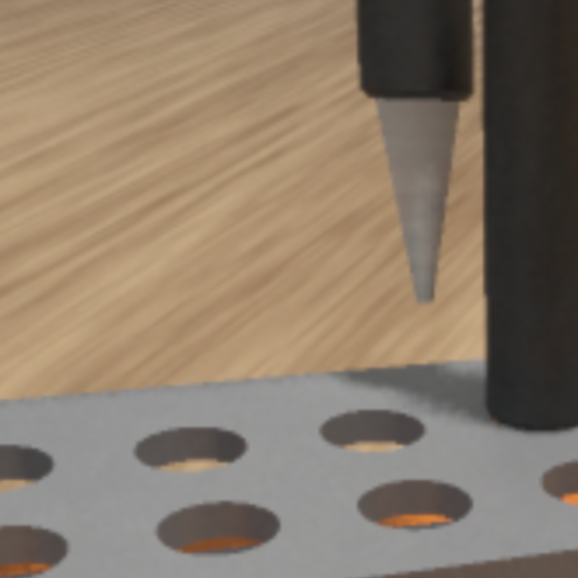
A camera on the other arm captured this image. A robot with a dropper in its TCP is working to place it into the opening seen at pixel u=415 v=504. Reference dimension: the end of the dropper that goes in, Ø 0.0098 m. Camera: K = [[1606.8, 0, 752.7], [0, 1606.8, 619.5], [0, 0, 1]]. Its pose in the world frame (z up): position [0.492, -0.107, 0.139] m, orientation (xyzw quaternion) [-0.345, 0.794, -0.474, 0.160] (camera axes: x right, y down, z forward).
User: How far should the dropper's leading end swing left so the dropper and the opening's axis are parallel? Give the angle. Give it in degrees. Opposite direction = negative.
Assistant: 0.2
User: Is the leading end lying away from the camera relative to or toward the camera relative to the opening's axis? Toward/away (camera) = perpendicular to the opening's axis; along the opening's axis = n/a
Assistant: Away
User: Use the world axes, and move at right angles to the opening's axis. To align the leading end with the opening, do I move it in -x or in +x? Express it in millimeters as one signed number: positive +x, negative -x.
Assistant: -24
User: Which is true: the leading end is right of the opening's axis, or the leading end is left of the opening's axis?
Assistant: Right
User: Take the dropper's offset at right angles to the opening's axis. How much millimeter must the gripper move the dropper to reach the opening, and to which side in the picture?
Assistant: 2 mm to the left
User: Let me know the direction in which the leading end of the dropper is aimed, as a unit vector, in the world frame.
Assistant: [-0.18, 0.12, -0.98]
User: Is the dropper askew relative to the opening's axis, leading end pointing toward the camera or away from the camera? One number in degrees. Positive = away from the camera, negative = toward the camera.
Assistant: -12.3
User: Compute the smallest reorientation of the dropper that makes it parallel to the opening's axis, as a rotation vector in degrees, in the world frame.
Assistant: [-7, -10, 0]
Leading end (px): [424, 301]
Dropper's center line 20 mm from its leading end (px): [419, 129]
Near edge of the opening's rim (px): [416, 529]
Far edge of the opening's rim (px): [414, 479]
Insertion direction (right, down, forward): [-0.07, 0.86, 0.50]
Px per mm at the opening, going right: 9.4
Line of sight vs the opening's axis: 63.8°
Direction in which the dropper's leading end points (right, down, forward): [-0.03, 0.95, 0.31]
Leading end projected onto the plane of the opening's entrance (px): [427, 395]
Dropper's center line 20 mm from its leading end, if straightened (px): [419, 134]
